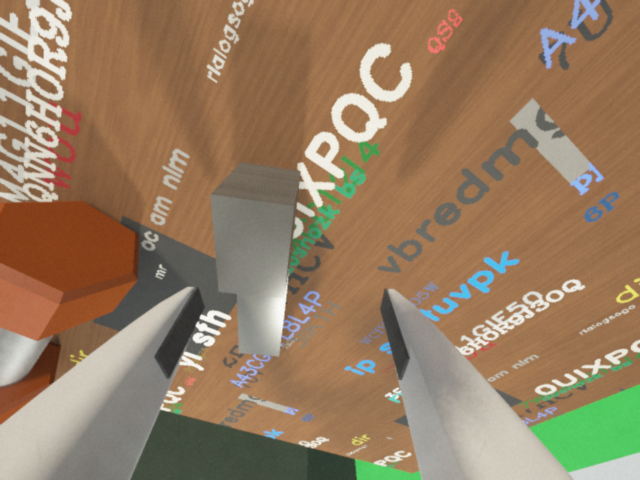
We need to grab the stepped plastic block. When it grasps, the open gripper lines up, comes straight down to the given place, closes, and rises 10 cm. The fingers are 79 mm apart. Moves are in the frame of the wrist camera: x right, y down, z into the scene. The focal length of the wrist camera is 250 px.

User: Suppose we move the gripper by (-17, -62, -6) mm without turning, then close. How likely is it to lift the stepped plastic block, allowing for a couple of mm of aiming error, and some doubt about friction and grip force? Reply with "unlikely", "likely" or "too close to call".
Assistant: too close to call

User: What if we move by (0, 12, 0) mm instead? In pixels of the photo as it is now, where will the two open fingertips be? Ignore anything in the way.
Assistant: (202, 324) and (382, 326)

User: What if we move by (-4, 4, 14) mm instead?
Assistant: (207, 299) and (367, 300)

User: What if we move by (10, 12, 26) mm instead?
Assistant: (242, 308) and (387, 309)

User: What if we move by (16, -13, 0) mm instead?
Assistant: (239, 266) and (419, 269)

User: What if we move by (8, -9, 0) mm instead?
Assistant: (219, 275) and (399, 277)

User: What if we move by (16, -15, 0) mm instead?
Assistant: (239, 261) and (418, 263)

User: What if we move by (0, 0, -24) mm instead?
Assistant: (168, 313) and (399, 315)

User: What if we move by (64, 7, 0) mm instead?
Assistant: (348, 312) and (526, 313)
